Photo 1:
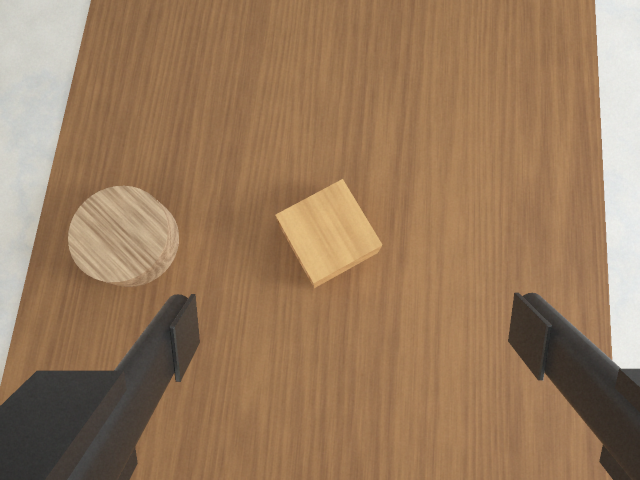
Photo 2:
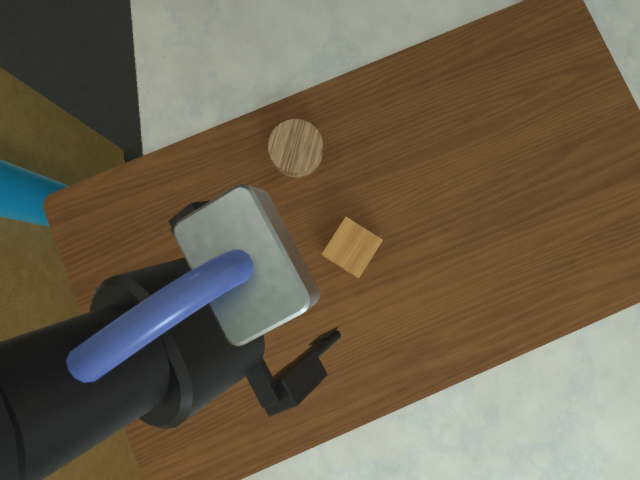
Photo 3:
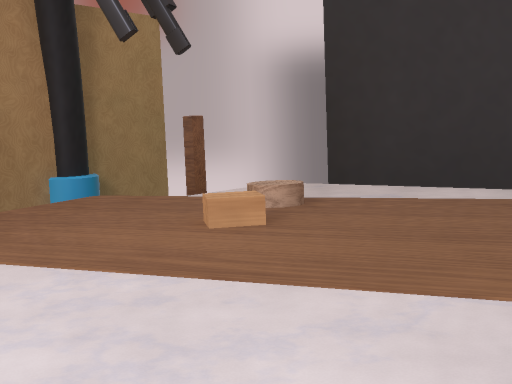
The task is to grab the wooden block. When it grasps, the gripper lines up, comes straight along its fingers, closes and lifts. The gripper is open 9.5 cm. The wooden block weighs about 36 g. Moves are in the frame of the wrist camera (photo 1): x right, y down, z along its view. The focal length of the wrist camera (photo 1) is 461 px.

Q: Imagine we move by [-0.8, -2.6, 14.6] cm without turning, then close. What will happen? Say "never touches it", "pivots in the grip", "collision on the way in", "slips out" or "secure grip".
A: slips out

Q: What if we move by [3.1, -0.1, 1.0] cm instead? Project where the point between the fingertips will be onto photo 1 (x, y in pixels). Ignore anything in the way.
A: [446, 310]

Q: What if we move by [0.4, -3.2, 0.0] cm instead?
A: [368, 213]
